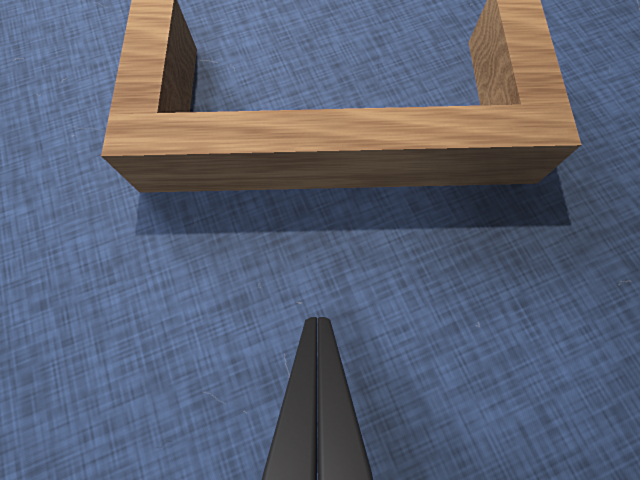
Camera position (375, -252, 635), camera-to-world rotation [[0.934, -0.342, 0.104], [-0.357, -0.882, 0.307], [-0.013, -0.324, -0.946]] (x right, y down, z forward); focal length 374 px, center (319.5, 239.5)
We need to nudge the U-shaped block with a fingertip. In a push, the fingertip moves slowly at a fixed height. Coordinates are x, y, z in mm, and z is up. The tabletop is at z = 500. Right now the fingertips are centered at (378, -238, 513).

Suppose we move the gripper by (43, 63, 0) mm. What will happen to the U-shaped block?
It slides, and turns counterclockwise by about 10° (seen from above).

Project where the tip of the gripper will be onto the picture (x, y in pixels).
(365, 124)

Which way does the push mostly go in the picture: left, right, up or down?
up

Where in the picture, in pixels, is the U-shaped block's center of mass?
(336, 117)
